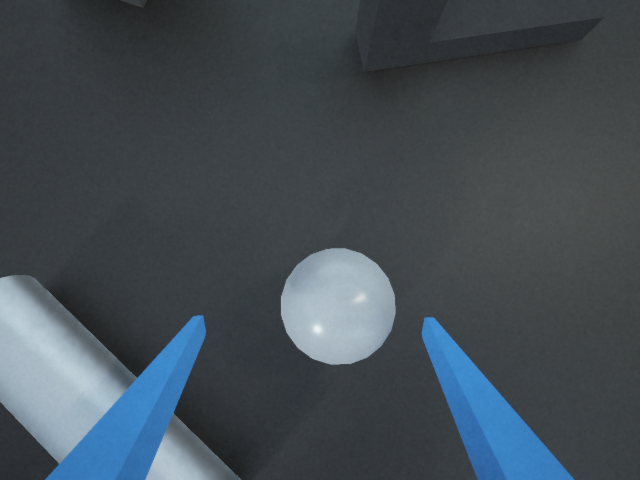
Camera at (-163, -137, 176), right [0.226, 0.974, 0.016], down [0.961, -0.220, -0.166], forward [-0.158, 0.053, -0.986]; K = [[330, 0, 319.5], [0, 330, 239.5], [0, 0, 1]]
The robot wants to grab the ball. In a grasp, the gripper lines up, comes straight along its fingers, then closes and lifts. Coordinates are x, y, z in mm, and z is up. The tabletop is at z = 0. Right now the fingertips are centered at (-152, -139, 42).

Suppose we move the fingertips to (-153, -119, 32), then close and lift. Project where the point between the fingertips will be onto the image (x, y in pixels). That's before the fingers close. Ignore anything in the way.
(359, 308)

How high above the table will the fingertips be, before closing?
32 mm

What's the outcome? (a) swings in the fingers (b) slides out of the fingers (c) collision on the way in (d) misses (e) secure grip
e
